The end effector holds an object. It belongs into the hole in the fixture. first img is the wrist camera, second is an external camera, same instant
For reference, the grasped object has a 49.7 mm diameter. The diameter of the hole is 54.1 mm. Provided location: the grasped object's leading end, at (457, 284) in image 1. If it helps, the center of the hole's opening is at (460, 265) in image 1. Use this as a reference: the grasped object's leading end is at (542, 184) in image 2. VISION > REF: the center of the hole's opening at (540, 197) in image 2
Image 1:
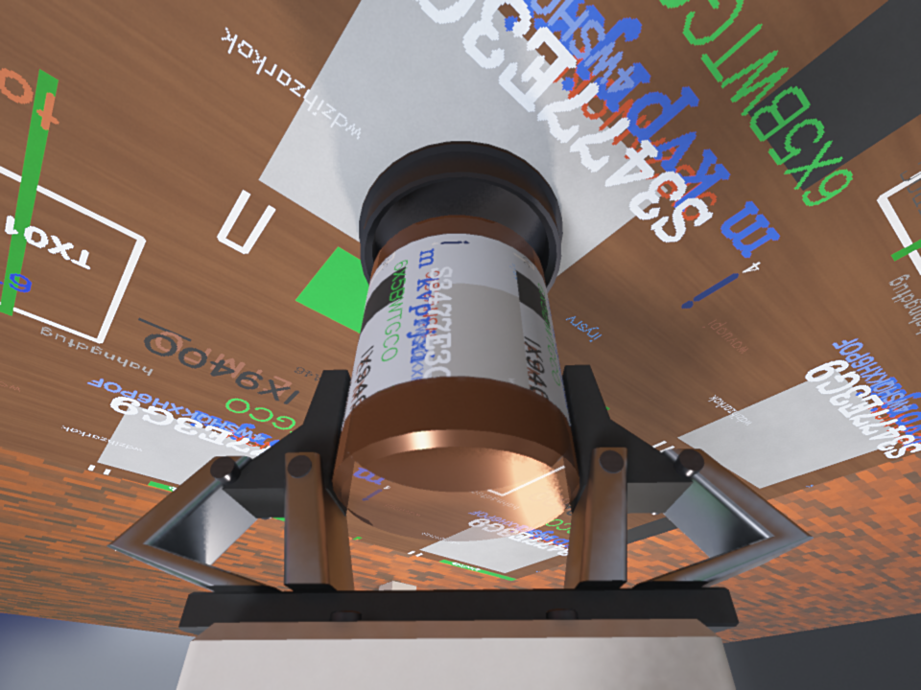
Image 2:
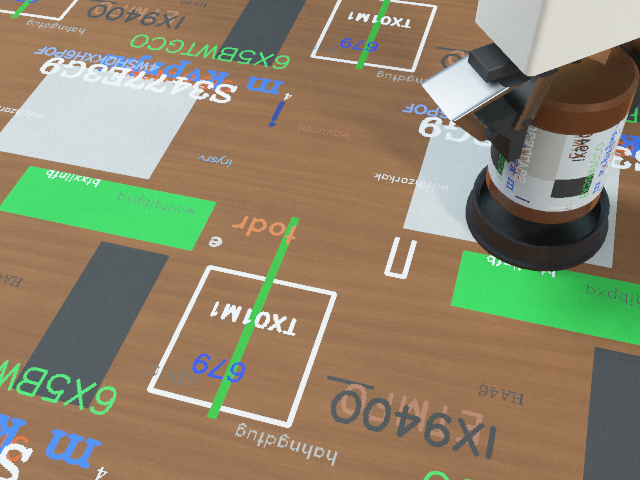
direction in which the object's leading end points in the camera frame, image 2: [0.04, 0.64, 0.77]
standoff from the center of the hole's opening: 8.8 mm
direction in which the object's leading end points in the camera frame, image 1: [0.00, -0.76, 0.66]
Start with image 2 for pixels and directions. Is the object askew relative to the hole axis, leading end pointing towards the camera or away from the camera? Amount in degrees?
0°
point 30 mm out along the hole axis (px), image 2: (552, 149)
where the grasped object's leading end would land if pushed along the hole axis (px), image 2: (538, 198)
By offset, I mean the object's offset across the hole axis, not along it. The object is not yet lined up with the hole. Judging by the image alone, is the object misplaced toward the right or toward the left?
Toward the left
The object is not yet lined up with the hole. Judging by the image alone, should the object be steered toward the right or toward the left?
Toward the right
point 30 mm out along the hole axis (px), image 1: (460, 337)
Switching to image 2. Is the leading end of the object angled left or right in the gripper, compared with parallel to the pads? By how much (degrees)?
0°
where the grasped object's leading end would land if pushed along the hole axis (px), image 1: (457, 265)
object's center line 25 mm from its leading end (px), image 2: (552, 143)
